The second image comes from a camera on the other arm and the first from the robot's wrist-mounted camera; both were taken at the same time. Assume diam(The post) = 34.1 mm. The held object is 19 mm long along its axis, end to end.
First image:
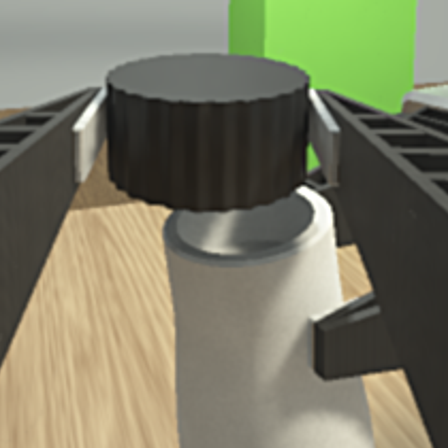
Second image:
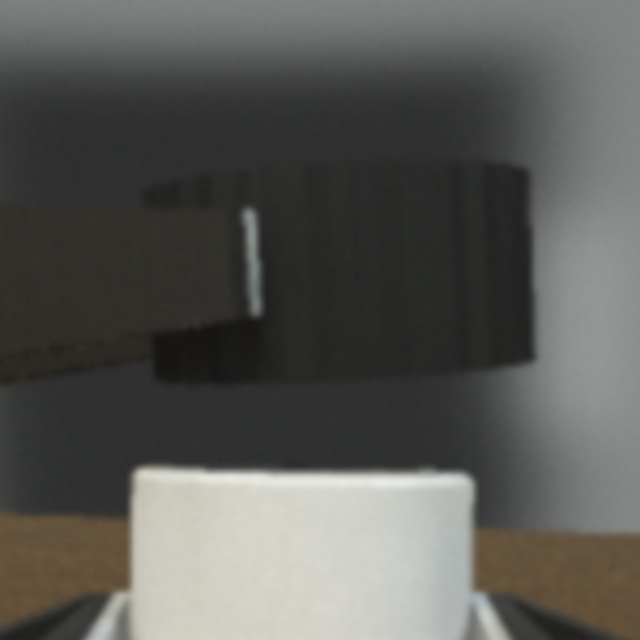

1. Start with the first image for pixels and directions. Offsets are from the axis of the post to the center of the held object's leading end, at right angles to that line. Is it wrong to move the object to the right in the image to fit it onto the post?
No

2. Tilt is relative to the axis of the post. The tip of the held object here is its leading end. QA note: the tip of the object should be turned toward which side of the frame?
Right

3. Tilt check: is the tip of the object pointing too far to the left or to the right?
left

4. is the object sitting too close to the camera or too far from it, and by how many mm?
too far from the camera, 1.2 mm

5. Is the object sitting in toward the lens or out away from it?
out

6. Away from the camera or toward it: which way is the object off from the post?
away
